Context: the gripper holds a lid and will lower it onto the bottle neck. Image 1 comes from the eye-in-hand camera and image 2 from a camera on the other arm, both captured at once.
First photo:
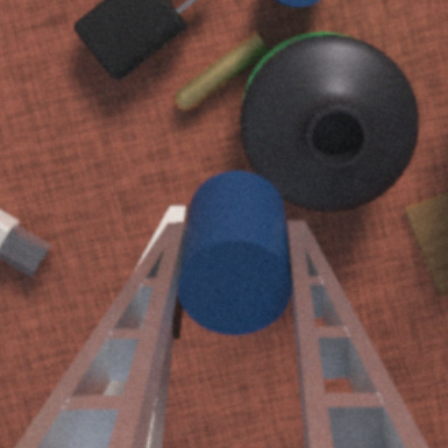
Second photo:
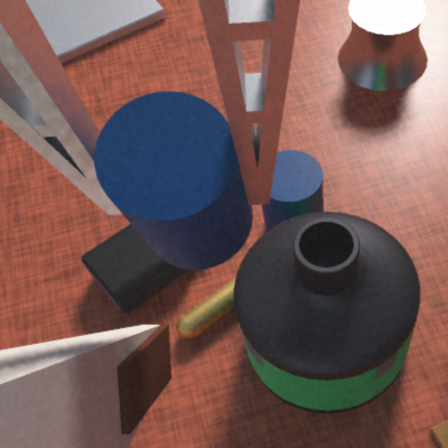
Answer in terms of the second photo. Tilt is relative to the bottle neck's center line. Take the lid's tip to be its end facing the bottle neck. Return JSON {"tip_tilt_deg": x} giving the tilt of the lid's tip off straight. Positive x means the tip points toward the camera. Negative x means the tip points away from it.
{"tip_tilt_deg": -15}
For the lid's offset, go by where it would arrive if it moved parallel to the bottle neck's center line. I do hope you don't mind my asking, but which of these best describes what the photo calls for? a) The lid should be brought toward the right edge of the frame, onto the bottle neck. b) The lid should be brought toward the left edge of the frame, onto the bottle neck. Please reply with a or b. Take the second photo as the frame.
a
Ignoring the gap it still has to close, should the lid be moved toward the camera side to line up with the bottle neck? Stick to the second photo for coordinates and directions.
No
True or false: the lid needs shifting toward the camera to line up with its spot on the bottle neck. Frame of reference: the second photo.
False
